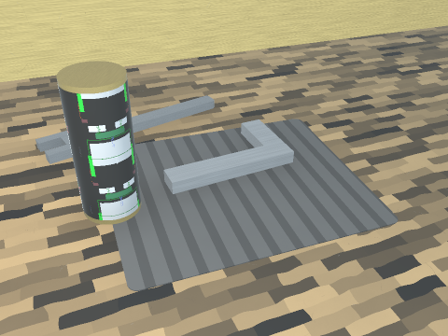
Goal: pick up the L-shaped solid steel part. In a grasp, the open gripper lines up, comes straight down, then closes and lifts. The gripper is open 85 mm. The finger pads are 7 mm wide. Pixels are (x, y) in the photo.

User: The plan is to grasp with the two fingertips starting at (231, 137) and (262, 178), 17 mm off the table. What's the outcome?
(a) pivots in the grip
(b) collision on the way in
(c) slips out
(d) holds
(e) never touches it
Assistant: e
